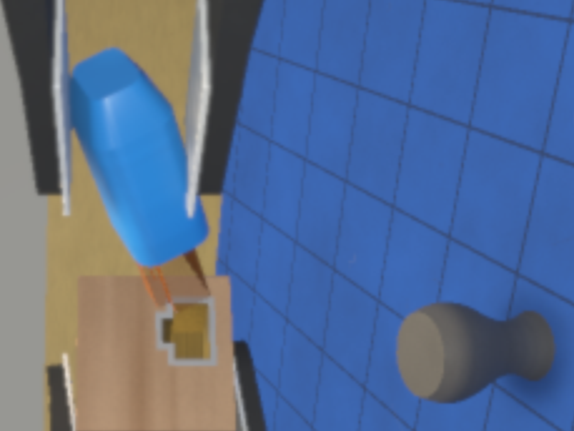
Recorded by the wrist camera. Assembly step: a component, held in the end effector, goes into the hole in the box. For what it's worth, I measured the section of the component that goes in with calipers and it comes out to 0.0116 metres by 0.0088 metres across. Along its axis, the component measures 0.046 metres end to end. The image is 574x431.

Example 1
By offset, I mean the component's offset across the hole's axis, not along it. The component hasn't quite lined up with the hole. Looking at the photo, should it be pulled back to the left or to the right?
It should be pulled back to the right.

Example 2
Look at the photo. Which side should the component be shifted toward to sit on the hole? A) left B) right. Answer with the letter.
B

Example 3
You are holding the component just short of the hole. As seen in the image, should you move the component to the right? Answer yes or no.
Yes

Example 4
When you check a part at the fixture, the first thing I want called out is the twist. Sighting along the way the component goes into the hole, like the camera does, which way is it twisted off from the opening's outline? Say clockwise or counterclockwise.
counterclockwise

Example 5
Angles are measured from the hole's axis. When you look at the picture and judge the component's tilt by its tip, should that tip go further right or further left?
The tip should go further left.

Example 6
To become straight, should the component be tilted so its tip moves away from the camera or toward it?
It should be tilted so its tip moves away from the camera.

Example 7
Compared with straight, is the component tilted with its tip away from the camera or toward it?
It's tilted with its tip toward the camera.

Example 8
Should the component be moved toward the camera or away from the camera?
away from the camera
